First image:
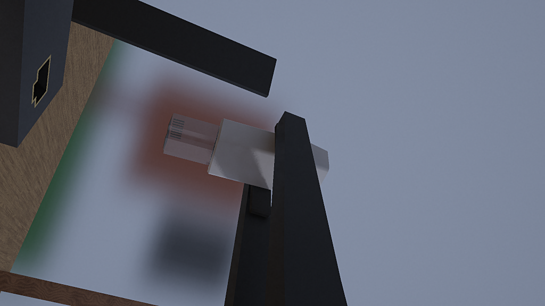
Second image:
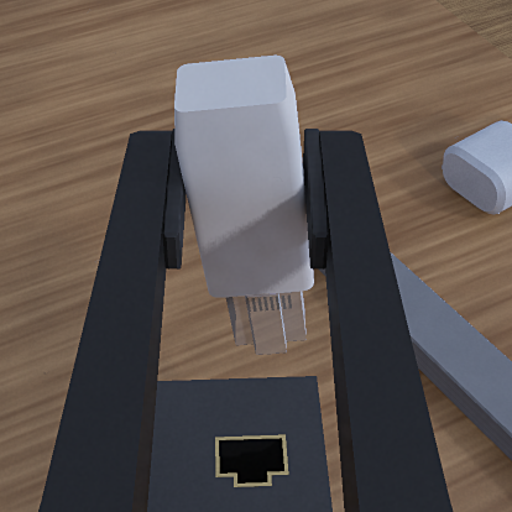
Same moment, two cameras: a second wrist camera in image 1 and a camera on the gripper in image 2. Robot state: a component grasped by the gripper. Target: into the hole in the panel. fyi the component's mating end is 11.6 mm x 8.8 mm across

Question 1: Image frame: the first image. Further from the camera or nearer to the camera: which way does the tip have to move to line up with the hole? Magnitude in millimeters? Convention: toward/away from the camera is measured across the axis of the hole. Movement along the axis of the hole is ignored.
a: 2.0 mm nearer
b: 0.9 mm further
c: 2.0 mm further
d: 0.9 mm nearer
a
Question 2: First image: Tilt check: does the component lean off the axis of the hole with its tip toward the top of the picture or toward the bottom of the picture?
down
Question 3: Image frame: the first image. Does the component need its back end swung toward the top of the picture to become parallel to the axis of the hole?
no
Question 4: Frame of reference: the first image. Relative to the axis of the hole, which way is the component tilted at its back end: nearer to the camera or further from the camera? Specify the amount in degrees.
nearer, 6 degrees
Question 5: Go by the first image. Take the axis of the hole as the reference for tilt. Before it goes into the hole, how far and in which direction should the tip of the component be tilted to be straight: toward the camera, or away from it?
6° toward the camera
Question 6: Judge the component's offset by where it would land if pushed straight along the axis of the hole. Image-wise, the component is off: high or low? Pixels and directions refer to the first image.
Low
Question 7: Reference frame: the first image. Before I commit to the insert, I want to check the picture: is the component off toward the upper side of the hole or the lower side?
It's off toward the lower side in the picture.
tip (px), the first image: [167, 133]
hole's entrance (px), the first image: [42, 81]
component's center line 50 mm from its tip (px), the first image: [316, 173]
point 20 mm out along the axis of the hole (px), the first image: [113, 106]
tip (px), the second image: [270, 327]
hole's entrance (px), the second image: [251, 455]
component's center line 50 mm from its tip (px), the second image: [231, 91]
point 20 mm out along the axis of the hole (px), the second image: [251, 391]
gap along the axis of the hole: 37.3 mm
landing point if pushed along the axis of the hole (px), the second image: [267, 455]
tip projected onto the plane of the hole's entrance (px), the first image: [41, 89]
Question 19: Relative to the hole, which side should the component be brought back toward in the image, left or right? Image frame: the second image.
Left
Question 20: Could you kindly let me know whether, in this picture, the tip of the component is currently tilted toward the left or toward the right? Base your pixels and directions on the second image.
The tip is tilted toward the right.
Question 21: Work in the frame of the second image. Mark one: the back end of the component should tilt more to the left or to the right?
right
